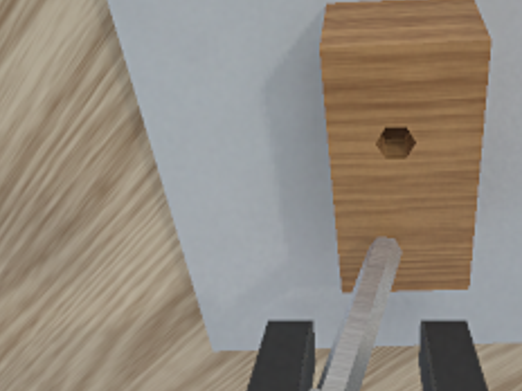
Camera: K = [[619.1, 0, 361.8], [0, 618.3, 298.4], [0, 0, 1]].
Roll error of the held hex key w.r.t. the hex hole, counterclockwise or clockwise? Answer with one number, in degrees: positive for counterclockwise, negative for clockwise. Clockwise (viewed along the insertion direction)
-2.4
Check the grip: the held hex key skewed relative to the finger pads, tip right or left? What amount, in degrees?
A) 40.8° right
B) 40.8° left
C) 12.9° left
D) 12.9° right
D
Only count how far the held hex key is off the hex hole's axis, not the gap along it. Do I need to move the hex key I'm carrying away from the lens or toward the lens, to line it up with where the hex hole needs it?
I need to move it toward the lens.
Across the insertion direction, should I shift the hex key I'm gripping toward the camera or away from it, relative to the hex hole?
I should shift it toward the camera.
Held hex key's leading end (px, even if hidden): (386, 248)
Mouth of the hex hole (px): (395, 143)
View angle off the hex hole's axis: 27.7°
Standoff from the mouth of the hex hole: 3.9 mm
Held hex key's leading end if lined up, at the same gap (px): (396, 152)
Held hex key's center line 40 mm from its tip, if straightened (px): (391, 386)
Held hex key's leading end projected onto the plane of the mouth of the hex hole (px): (385, 237)
